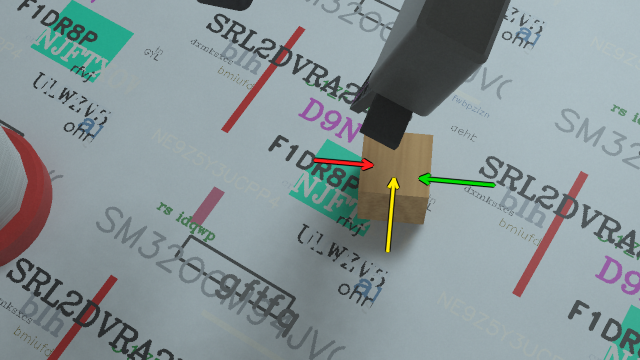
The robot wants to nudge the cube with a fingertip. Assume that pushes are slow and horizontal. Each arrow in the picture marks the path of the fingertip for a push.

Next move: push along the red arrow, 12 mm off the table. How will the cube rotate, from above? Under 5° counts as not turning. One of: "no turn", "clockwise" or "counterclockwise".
clockwise
